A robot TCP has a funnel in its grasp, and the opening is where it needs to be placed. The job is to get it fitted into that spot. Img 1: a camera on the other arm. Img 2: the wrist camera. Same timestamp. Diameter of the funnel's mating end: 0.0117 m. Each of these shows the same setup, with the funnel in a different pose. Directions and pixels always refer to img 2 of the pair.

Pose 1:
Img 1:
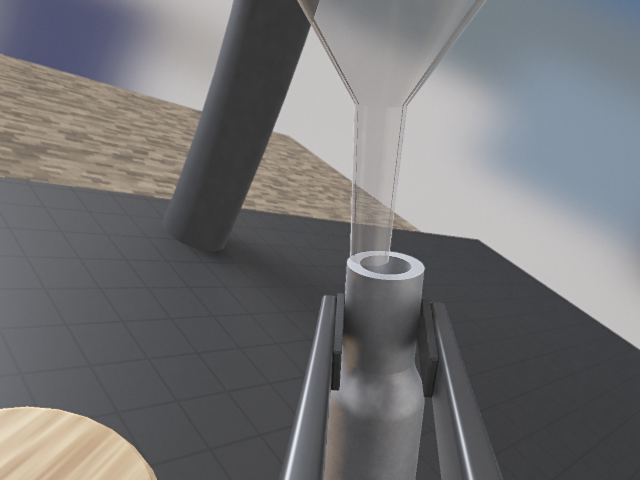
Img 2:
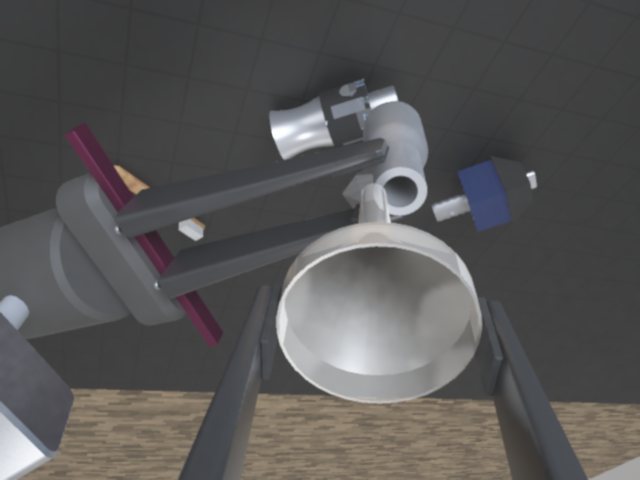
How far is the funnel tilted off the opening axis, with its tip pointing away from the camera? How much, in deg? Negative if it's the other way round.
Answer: 0
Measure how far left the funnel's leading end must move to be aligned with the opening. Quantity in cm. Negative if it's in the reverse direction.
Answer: -0.99
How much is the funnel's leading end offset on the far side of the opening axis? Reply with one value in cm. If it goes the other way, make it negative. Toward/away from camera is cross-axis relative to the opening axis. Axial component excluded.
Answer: -0.19
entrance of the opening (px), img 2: (400, 191)
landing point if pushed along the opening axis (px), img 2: (373, 189)
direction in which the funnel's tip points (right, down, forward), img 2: [0.07, -0.51, 0.86]

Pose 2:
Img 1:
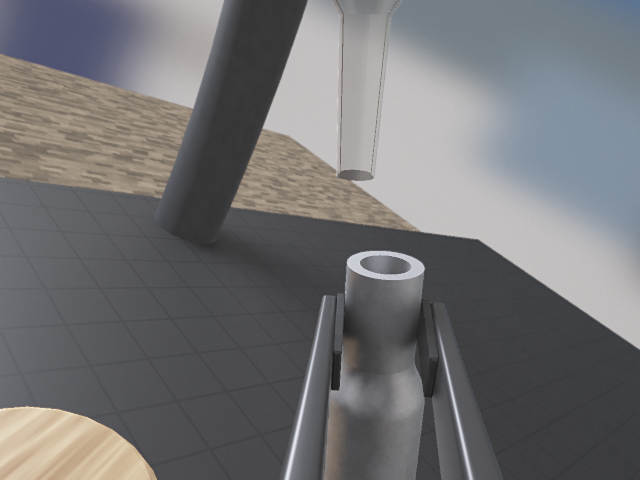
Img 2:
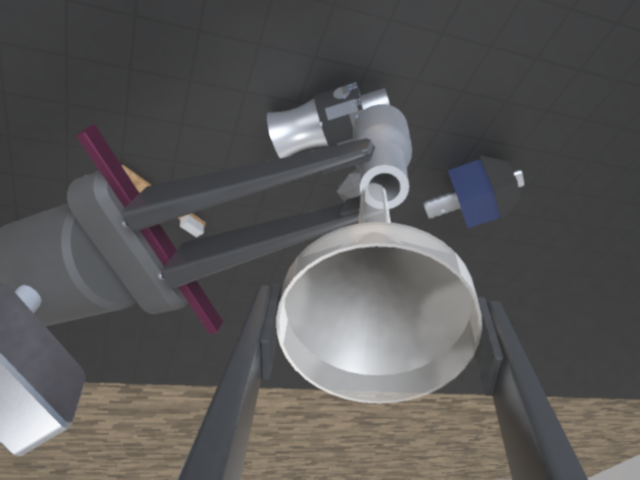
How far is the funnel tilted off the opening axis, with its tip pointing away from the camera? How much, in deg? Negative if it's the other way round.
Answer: 0
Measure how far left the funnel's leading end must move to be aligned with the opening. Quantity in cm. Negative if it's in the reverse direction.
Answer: -0.43
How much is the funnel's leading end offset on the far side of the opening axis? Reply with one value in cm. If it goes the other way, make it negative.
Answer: -0.83
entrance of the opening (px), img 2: (384, 187)
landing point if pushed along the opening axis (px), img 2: (372, 169)
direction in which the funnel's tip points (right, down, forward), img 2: [0.07, -0.51, 0.86]
